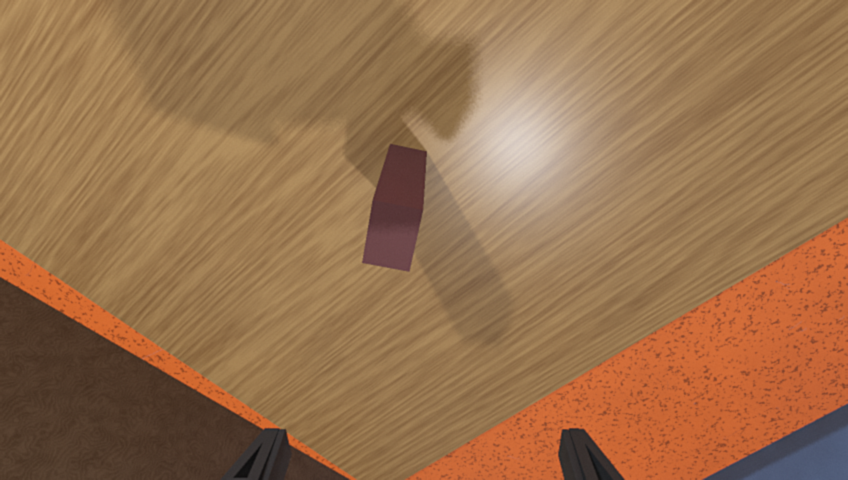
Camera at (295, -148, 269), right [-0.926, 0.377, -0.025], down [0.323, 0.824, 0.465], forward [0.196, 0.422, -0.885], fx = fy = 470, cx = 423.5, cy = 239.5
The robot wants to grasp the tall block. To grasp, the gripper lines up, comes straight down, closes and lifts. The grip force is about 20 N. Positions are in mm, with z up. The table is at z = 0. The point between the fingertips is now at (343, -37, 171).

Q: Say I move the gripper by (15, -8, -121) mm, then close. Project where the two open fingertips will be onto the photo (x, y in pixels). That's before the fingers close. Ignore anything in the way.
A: (321, 247) and (475, 245)

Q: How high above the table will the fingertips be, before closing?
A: 50 mm

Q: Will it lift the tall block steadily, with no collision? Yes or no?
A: No

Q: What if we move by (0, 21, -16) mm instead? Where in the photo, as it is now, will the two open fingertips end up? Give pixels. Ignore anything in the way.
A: (331, 440) and (564, 441)

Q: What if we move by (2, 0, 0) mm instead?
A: (284, 442) and (553, 443)

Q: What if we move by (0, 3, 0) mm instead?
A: (294, 446) and (561, 447)

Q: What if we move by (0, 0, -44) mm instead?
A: (321, 345) and (532, 344)

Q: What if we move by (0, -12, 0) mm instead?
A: (269, 414) and (548, 415)

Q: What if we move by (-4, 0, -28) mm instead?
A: (321, 372) and (553, 371)
